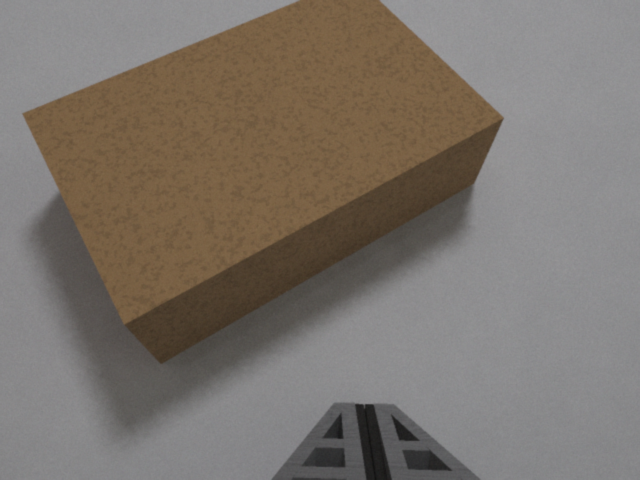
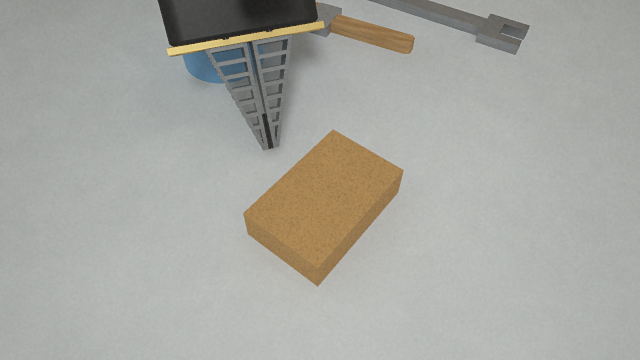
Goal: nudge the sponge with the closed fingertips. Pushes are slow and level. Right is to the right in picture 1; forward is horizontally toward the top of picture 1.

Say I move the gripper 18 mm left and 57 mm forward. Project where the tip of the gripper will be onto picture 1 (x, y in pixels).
[289, 213]

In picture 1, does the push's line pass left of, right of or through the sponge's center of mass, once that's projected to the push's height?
Through it

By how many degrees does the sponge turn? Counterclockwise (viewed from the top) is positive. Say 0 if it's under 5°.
0

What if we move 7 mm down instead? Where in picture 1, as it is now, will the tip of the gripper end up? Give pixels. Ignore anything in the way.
[360, 431]

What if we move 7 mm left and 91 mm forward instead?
[329, 119]
